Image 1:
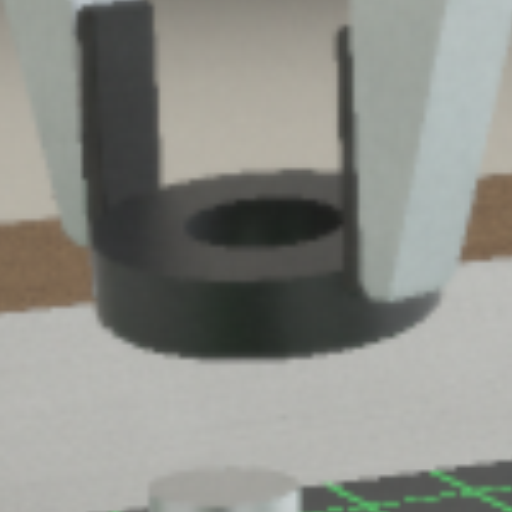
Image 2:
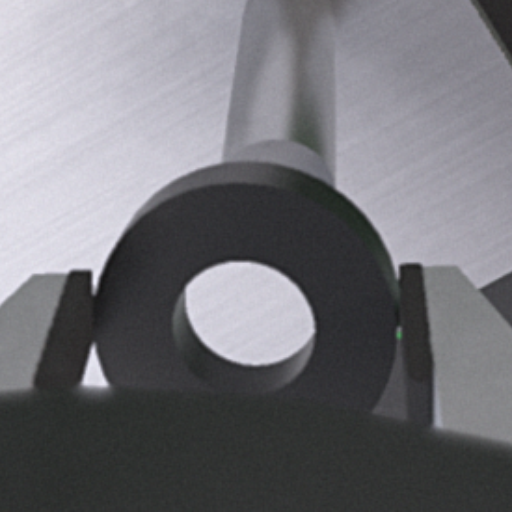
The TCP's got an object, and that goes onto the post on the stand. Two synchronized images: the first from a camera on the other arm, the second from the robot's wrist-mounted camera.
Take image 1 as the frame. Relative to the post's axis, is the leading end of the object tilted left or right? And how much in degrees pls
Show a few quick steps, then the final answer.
Leading end at [269, 301]
10 mm back along its center line: [260, 158]
If it were straight, that would be at [265, 153]
The difference has a component of 5.2 px left
At about 15.08 px/mm, that's 5.2 / 15.08 = 0.3 mm
Its back end leans asin(0.3 / 10) = 2° that way, so its leading end points right
Answer: 2° right
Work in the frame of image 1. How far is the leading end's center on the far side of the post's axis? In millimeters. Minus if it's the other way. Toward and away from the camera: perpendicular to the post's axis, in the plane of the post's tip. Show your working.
Image 1: leading end at [269, 301], post at [223, 486]
Image 2: leading end at [253, 300], post at [276, 194]
Let g be the gap along the axis, d the offset away from image 1's camera, and s the offset to the right in image 1
s ≈ 3.4 mm
In image 1 it looks 12.4 mm out along the axis: 0.97 g + 0.26 d = 12.4
In image 2 it looks -1.2 mm across the axis (right is positive): 0.81 d - 0.59 s = -1.2
Solving: g = 12.5 mm, d = 1.0 mm
Answer: 1.0
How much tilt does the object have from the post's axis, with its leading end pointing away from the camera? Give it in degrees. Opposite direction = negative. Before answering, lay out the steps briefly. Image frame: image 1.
If it were straight, the object would be seen about 79° from end-on
It's seen about 71° from end-on
Its back end leans 79 - 71 = 8° closer to the camera, so its leading end points farther from the camera
Answer: 8
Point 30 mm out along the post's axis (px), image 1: [211, 44]
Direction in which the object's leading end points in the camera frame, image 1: [0.07, 0.92, 0.39]
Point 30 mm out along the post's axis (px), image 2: [262, 386]
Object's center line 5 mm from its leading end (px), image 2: [244, 326]
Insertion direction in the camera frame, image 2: [-0.01, -0.31, 0.95]
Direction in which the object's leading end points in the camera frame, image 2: [0.08, -0.20, 0.98]
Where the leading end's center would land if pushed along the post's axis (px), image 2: [259, 228]
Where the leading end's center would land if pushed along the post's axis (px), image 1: [273, 481]
